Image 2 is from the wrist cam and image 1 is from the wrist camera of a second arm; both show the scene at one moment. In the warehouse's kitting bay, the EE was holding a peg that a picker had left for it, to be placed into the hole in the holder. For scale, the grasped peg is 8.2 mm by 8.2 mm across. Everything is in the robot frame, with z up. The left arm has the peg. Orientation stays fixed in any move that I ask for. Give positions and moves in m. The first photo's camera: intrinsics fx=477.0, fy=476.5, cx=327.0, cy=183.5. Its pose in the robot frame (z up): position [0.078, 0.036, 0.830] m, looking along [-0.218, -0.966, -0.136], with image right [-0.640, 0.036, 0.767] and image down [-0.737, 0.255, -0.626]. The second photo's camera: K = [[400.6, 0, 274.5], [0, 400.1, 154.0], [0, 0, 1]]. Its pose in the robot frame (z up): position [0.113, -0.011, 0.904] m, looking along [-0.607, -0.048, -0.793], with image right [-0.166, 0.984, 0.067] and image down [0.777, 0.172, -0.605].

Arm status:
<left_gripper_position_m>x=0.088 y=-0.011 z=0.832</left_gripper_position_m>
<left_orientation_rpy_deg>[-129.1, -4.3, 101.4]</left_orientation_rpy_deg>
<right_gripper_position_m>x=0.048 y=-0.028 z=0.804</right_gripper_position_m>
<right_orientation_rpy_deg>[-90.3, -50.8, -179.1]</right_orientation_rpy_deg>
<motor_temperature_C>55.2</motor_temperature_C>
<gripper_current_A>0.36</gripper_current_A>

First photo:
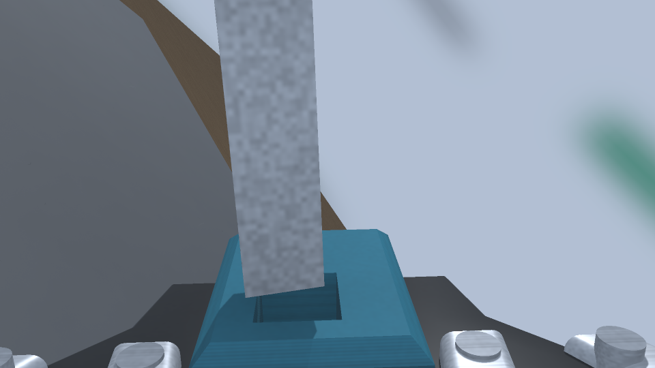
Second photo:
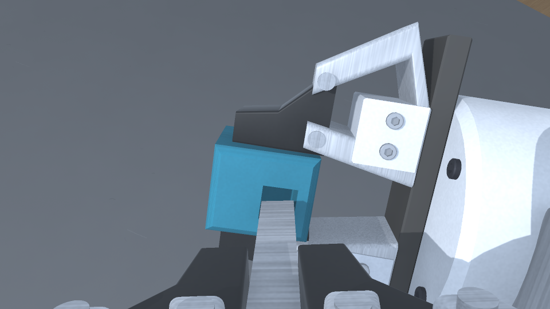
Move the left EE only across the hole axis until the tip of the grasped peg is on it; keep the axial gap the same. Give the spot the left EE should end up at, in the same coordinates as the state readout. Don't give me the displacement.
x=0.087 y=-0.011 z=0.833
